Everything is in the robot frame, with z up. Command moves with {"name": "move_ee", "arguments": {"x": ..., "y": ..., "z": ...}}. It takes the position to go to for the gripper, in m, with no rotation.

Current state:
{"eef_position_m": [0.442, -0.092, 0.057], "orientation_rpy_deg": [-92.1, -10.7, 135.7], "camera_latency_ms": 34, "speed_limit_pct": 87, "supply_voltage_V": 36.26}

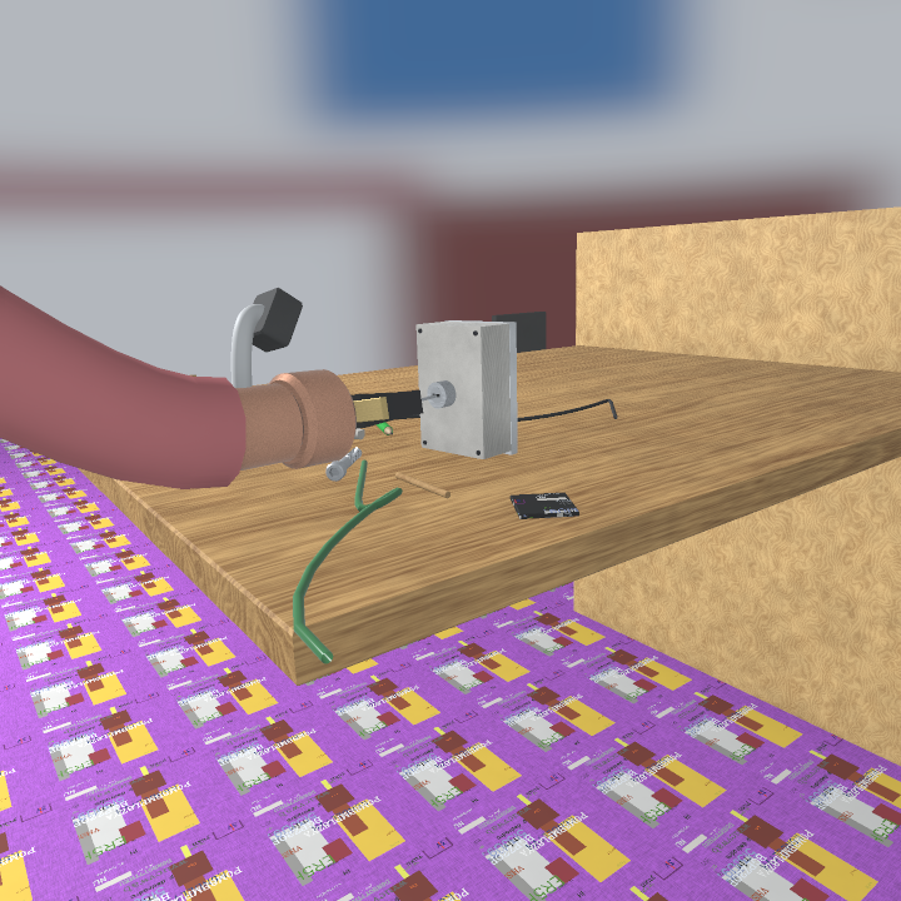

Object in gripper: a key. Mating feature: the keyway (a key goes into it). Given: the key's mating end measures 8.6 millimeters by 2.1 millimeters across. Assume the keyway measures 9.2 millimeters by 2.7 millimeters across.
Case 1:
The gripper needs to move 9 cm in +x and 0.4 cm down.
{"name": "move_ee", "arguments": {"x": 0.532, "y": -0.092, "z": 0.053}}
